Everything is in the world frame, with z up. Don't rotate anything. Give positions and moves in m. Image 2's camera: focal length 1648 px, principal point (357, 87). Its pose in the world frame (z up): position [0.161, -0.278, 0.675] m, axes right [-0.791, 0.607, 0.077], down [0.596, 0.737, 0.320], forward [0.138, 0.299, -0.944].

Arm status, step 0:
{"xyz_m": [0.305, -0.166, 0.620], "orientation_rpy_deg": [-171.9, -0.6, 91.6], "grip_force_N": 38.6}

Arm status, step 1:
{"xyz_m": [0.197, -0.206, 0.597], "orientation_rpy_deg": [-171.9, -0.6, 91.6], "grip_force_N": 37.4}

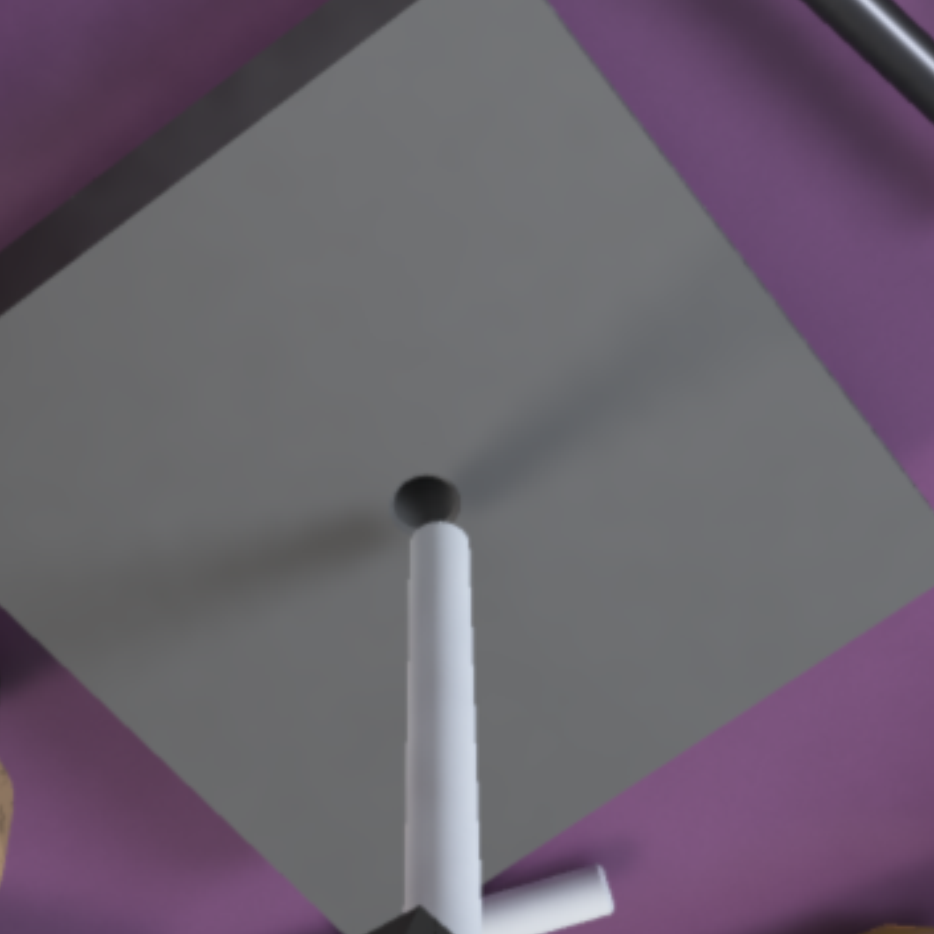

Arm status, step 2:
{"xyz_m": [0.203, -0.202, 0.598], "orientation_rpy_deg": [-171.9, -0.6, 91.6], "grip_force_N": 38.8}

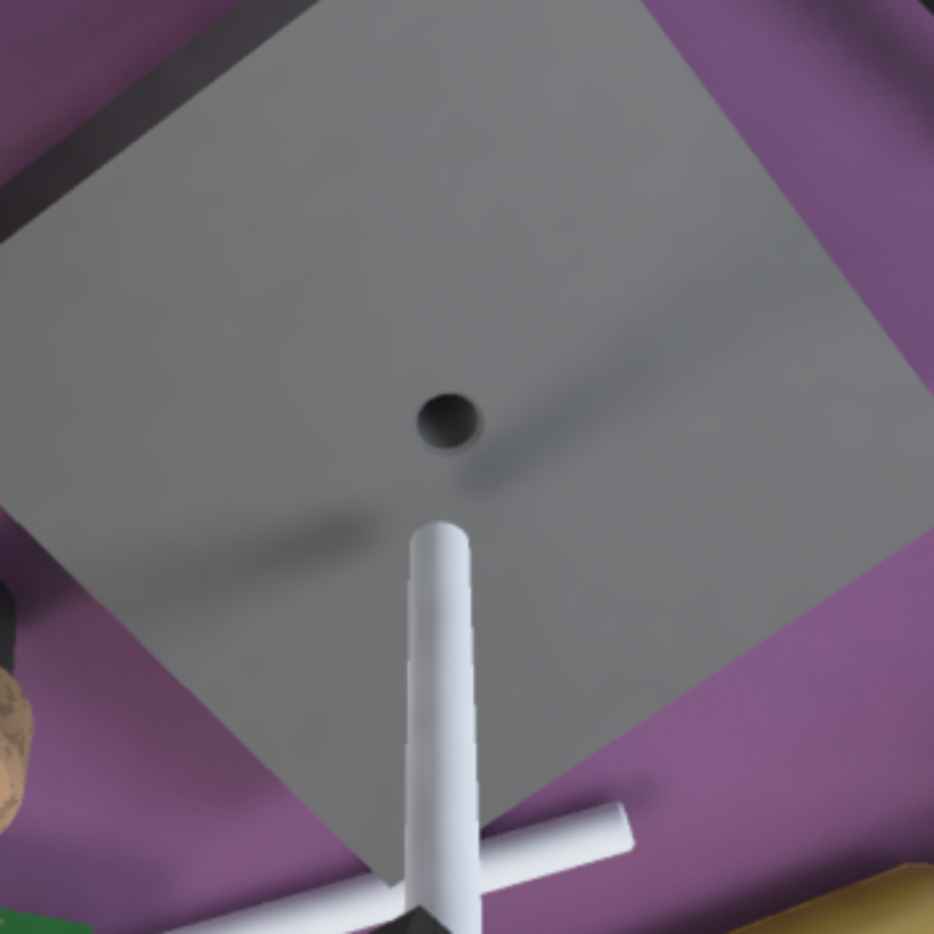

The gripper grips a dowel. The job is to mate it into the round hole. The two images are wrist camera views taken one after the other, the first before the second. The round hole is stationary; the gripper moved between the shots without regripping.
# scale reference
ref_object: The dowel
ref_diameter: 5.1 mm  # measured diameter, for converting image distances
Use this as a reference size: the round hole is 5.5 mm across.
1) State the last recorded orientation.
[-171.9, -0.6, 91.6]
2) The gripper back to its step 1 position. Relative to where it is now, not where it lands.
[-0.006, -0.004, -0.001]
